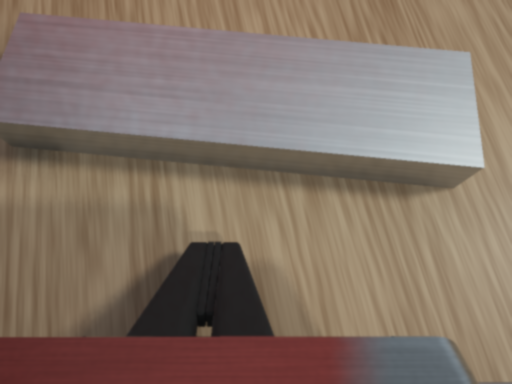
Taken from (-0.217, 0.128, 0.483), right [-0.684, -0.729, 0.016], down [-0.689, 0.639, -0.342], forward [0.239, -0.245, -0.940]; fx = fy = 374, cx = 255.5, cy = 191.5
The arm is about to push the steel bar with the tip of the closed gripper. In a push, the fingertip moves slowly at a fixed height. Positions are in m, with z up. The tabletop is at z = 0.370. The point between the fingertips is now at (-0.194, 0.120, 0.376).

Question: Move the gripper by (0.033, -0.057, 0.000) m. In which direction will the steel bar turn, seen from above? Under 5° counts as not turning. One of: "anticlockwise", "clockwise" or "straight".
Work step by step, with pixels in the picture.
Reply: The push goes from (215, 247) to (277, 67).
In the picture, it goes mostly up.
The center of mass is at (236, 100).
The push's line passes right of the center of mass.
Pushing up, right of the center of mass, turns it counterclockwise.
Answer: anticlockwise

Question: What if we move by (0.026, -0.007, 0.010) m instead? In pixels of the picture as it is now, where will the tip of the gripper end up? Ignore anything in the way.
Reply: (170, 156)

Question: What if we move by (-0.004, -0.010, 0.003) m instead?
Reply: (249, 233)

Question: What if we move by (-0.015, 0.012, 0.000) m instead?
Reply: (218, 315)
